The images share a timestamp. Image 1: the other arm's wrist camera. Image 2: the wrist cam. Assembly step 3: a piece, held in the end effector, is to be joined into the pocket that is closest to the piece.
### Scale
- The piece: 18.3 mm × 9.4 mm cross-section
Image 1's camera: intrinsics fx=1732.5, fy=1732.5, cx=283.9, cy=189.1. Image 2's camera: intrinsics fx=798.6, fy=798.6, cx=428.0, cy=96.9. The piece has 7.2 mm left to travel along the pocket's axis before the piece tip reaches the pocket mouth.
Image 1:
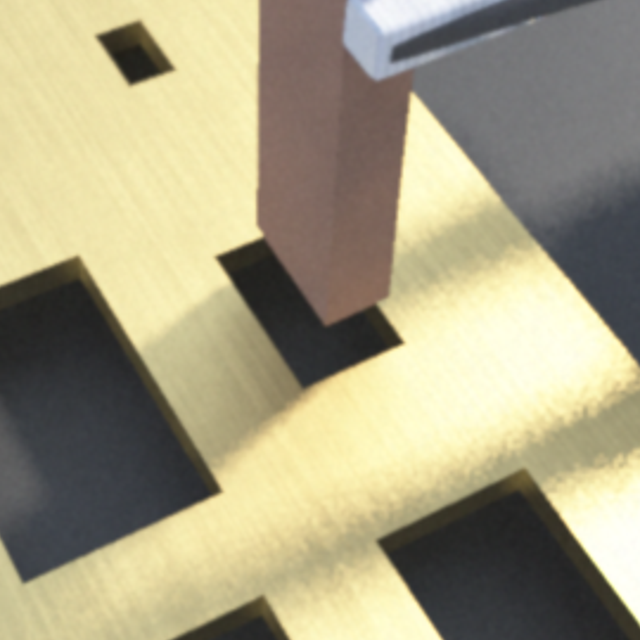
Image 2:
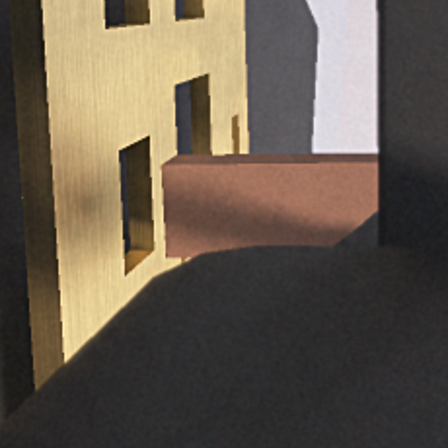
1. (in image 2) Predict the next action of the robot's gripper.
It's lined up and straight, so push it straight in.

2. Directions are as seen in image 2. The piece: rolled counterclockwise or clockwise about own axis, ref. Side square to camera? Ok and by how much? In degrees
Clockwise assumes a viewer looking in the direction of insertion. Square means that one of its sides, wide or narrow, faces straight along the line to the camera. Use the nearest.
15° counterclockwise
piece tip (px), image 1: (321, 261)
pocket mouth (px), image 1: (308, 299)
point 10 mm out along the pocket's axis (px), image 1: (312, 251)
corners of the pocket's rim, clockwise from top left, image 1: (213, 256), (312, 215), (406, 343), (303, 389)
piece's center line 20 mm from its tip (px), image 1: (327, 161)
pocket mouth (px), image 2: (137, 203)
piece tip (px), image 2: (170, 205)
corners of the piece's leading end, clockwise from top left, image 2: (160, 165), (175, 154), (180, 243), (165, 258)
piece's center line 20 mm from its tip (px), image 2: (272, 204)
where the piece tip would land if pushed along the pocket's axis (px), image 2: (134, 205)
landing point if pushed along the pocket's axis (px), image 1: (318, 294)

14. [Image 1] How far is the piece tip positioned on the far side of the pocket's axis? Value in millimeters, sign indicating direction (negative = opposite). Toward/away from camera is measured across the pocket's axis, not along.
0.9
